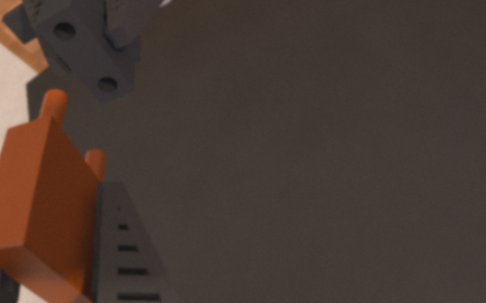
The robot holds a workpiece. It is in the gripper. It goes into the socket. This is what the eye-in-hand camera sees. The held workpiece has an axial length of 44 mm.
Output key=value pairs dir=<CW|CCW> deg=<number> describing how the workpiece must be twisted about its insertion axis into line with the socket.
dir=CCW deg=8

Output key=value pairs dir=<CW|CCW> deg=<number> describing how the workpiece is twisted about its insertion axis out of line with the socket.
dir=CW deg=8

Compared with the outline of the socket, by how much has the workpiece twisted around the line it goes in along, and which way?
Clockwise, 8°.

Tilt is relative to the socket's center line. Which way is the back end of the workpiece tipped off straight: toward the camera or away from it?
The back end is tipped away from the camera.

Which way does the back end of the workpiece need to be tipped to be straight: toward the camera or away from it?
The back end needs to be tipped toward the camera.

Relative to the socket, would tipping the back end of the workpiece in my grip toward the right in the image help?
Yes

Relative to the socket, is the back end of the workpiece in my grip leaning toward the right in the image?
No

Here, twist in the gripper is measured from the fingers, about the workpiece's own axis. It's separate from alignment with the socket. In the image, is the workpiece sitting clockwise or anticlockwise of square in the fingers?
anticlockwise

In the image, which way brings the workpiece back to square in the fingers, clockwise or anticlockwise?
clockwise

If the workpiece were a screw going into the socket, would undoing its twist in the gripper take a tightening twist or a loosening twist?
It would take a tightening twist of 25 degrees.

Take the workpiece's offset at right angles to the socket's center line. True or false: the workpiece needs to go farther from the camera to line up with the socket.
False

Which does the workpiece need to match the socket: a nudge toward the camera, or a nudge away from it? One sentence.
It needs a nudge toward the camera.

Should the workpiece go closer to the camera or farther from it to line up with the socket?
Closer
